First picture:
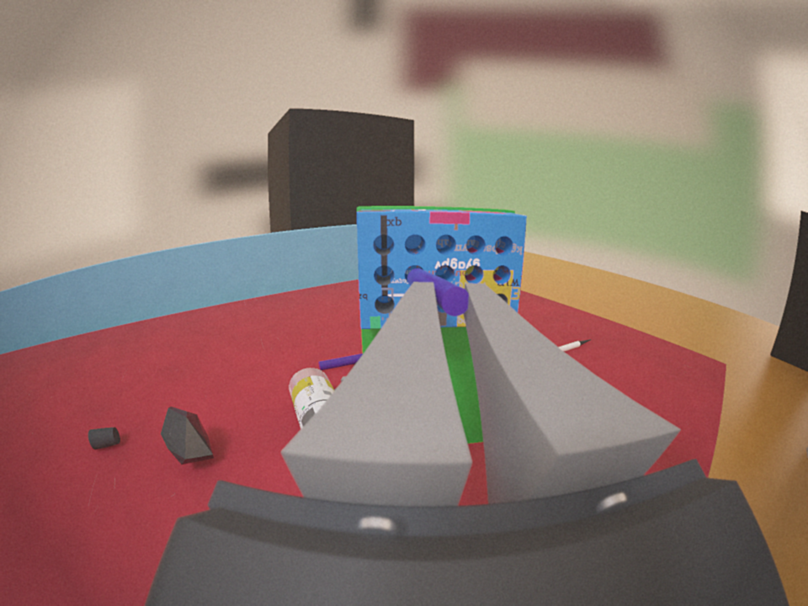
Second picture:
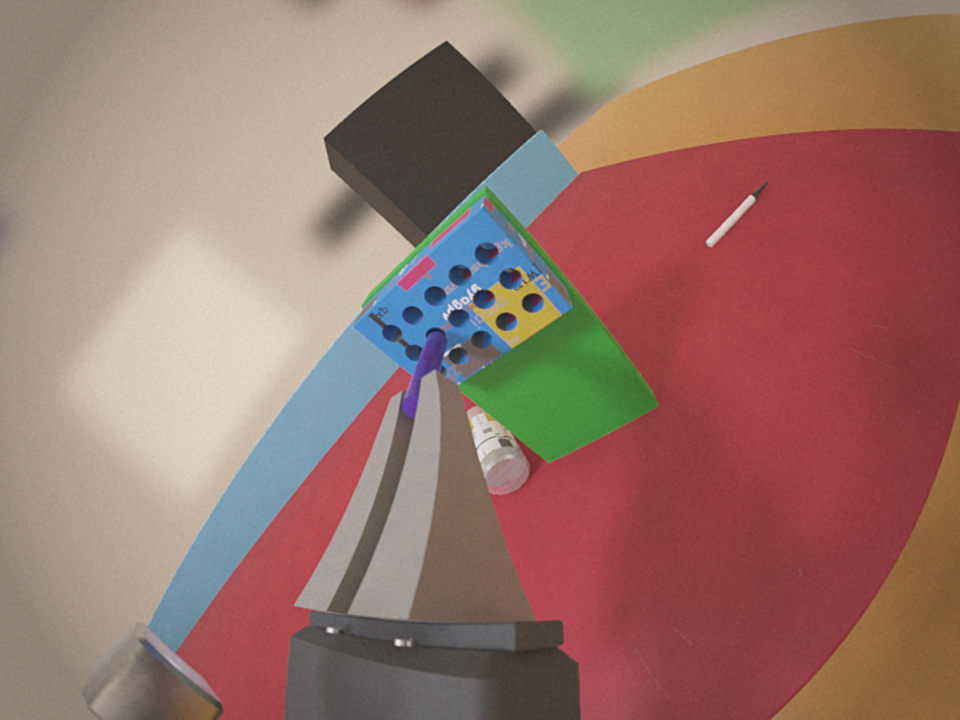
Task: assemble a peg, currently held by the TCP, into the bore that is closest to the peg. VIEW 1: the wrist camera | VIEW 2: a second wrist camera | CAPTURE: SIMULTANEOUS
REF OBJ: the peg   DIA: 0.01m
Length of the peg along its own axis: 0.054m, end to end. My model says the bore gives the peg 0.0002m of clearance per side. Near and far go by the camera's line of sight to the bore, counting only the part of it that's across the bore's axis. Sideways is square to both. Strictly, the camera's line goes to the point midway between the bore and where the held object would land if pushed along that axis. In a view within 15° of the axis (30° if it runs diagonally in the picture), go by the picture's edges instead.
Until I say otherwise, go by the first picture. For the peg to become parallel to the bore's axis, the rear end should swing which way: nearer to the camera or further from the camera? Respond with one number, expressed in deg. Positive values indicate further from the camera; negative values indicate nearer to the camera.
3
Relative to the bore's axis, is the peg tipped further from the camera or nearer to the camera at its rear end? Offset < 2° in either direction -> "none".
Nearer
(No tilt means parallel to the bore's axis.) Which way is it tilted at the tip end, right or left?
left
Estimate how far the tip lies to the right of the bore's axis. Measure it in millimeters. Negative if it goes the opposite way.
0.5
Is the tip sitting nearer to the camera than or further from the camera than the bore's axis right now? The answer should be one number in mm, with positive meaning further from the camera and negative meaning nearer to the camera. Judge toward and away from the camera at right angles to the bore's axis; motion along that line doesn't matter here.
0.9
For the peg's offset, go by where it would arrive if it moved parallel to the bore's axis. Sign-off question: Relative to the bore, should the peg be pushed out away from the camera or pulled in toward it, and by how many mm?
In toward the camera, 0.9 mm
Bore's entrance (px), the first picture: (414, 275)
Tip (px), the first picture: (417, 278)
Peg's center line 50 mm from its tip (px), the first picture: (452, 299)
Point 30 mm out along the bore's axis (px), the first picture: (421, 292)
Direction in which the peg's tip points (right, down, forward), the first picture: [-0.20, -0.21, 0.96]
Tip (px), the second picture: (436, 341)
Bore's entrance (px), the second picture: (436, 336)
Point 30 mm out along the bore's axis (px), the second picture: (425, 376)
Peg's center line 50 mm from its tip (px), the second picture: (418, 401)
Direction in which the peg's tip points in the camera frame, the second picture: [0.03, -0.46, 0.89]
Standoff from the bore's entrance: 4.6 mm
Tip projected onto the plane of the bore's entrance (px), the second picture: (438, 336)
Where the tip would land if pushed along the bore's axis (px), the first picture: (416, 276)
